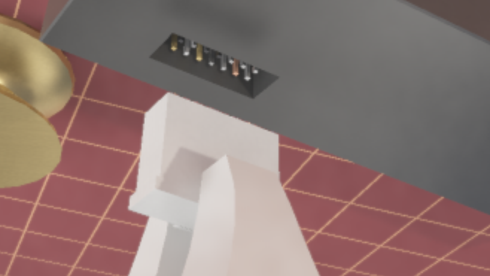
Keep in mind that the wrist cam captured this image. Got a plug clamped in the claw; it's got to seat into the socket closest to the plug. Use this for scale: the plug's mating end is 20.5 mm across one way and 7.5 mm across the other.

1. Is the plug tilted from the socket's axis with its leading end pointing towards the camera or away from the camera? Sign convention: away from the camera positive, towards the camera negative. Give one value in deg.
0.0
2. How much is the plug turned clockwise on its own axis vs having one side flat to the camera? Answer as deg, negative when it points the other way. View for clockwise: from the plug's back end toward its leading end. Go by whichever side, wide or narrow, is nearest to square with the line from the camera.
30.2
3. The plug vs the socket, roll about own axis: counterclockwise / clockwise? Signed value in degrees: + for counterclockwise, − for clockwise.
0.0
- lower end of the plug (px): (212, 122)
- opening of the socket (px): (214, 67)
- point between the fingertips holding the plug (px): (210, 189)
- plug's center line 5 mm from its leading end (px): (210, 150)
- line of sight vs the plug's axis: 58.2°
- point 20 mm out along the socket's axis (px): (209, 174)
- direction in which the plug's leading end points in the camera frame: [0.08, -0.72, 0.69]
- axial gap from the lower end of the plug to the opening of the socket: 10.9 mm
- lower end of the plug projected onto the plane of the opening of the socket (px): (214, 67)
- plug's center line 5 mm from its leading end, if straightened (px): (210, 150)
